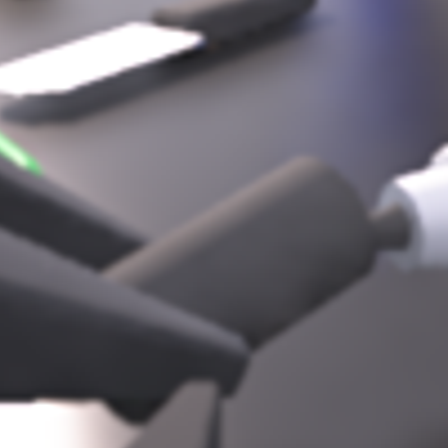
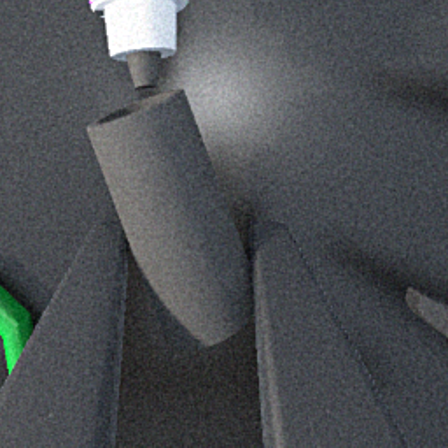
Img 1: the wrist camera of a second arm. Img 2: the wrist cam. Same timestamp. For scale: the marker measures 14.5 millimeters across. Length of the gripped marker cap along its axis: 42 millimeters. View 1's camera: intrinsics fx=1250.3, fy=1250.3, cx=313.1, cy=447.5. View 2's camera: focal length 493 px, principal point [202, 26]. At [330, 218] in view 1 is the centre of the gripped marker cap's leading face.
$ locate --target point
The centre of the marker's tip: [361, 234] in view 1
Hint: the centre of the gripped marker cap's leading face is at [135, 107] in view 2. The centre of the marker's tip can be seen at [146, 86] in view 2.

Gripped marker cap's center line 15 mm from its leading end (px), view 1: [253, 267]
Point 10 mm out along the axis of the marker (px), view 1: [299, 246]
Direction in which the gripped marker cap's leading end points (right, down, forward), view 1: [0.72, -0.54, 0.44]
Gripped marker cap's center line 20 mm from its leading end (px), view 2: [172, 205]
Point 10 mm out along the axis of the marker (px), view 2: [149, 138]
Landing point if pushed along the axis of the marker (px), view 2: [134, 86]
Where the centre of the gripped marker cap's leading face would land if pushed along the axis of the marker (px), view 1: [354, 214]
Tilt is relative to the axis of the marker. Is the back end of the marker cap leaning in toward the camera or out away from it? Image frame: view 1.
toward
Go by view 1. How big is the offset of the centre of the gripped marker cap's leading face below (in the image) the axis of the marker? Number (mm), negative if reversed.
-3.0
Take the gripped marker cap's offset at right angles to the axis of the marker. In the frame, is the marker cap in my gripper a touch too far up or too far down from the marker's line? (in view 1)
up
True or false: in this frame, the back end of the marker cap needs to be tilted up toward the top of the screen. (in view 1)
True
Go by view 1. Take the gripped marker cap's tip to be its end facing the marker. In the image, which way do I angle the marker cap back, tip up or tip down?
Tip down
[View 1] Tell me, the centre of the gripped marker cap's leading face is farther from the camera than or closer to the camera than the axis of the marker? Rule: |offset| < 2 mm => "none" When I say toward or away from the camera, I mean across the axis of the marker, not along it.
none
